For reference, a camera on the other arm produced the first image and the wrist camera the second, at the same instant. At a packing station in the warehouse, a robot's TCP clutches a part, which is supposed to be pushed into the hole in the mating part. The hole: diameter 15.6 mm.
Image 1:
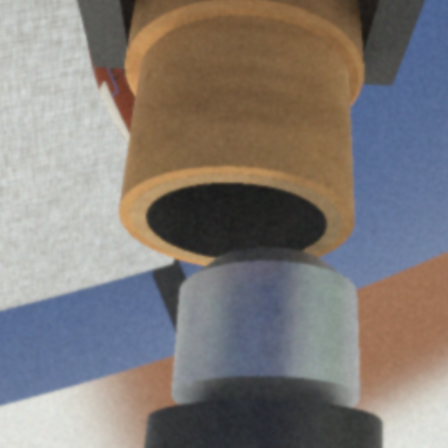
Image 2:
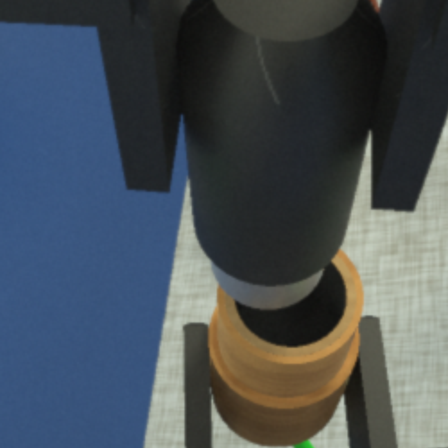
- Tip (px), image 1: [268, 272]
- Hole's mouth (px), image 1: [236, 224]
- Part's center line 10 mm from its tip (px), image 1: [266, 381]
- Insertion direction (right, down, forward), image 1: [0.07, -0.76, 0.64]
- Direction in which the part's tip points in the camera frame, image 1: [0.06, -0.75, 0.66]
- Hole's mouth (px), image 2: [290, 294]
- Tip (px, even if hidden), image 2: [267, 263]
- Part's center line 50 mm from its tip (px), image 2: [283, 18]
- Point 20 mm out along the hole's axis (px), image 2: [301, 223]
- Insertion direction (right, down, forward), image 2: [0.01, 0.55, 0.83]
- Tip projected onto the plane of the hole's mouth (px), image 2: [266, 272]
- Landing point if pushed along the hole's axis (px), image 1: [269, 243]
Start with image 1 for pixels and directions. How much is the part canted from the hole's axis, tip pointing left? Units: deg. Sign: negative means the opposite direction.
1
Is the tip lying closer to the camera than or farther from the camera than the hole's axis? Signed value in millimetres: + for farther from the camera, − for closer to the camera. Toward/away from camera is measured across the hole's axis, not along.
3.6
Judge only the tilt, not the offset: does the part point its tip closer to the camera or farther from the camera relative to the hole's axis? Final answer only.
Farther
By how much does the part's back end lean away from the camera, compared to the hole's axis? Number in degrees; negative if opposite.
-2
